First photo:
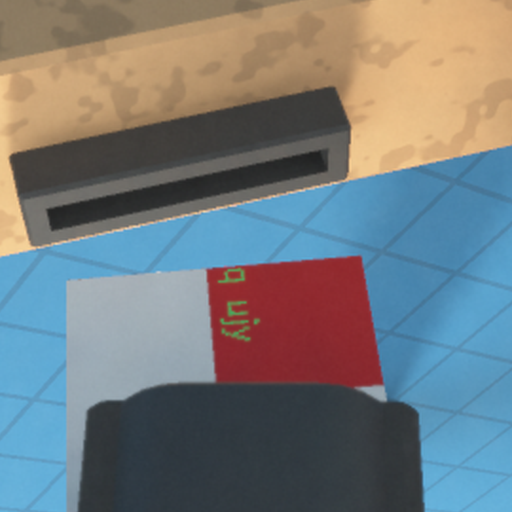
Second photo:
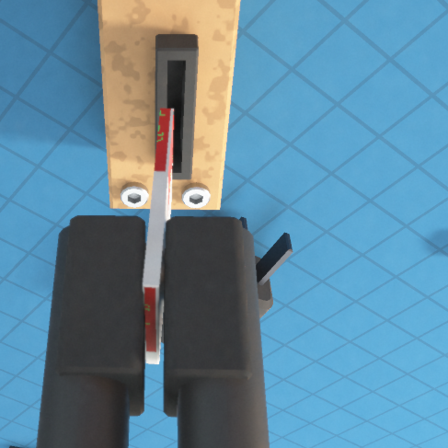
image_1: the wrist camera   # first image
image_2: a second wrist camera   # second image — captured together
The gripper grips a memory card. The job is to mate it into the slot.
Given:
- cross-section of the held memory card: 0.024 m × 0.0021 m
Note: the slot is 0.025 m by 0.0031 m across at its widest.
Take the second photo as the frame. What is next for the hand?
Tilt the memory card's tail end 4° to the right and 10° toward the viewer, pivoting on its leading end. Shift the memory card 2 mm to the right. Then guide it straight in.
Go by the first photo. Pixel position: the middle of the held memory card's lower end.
x=214, y=274
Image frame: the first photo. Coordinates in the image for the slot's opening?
x=189, y=189
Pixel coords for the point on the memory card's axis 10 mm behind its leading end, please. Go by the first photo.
x=222, y=373
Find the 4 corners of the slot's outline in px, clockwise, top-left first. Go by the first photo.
x=45, y=208, x=328, y=147, x=327, y=171, x=51, y=231
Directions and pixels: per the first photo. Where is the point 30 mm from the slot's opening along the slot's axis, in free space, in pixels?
x=281, y=487
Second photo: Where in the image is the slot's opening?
x=175, y=120
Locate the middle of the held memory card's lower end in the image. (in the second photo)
x=166, y=158
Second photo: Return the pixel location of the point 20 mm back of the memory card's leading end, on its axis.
x=157, y=257
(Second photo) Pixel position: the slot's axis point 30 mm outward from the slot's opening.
x=177, y=239
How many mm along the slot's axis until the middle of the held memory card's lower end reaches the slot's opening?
11 mm
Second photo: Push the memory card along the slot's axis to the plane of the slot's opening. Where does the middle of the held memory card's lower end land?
x=166, y=122
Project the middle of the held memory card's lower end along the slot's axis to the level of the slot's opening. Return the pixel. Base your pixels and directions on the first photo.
x=185, y=178
